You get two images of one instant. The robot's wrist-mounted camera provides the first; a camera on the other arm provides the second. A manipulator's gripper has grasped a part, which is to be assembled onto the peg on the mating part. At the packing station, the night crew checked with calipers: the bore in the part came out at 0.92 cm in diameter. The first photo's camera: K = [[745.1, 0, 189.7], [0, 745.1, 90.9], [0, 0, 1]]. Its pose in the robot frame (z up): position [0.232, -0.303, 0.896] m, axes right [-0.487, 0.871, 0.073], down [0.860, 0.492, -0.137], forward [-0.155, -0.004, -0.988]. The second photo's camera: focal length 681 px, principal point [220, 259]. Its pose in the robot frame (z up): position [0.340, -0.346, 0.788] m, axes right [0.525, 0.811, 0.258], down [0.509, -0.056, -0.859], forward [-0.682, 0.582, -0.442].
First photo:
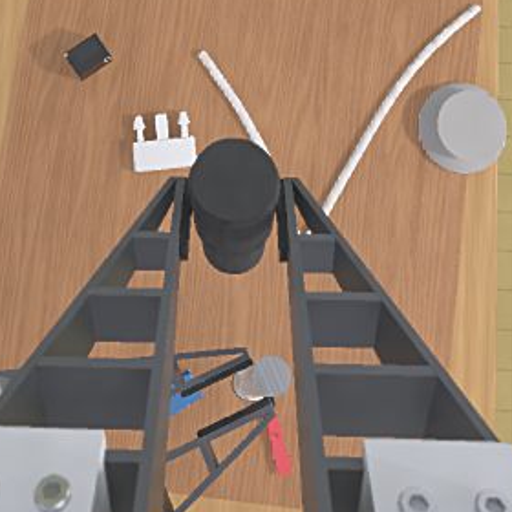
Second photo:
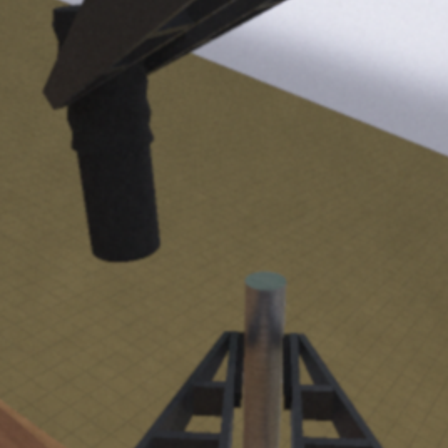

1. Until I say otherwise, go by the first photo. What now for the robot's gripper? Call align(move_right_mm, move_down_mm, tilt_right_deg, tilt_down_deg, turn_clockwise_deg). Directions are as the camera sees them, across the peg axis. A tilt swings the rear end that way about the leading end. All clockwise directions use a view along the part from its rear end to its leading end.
align(8.0, 28.6, 2, 3, 0)
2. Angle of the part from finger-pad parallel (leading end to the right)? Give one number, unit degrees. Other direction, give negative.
0
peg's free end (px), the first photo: [271, 376]
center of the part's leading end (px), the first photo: [233, 243]
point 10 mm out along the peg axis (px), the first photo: [275, 375]
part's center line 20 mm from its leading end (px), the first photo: [233, 220]
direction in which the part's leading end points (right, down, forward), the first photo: [0.05, 0.42, 0.91]
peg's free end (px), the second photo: [265, 280]
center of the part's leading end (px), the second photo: [126, 248]
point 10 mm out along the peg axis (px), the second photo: [266, 235]
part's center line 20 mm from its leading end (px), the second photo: [114, 156]
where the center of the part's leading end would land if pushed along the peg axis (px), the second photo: [127, 267]
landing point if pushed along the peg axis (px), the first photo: [232, 246]
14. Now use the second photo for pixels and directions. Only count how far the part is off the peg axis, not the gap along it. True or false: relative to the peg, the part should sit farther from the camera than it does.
False
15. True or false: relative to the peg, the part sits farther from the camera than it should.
True
